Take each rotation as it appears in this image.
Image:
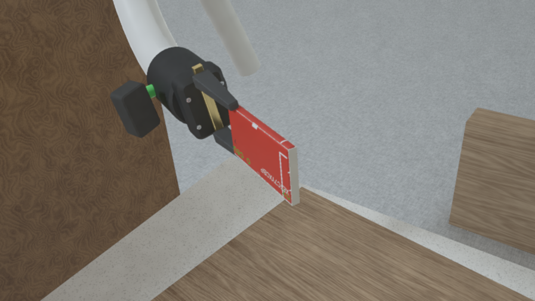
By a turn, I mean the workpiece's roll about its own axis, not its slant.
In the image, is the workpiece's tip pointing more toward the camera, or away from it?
Toward
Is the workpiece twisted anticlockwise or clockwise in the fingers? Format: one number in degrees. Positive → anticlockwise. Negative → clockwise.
-10
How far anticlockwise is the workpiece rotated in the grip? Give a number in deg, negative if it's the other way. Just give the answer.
-10
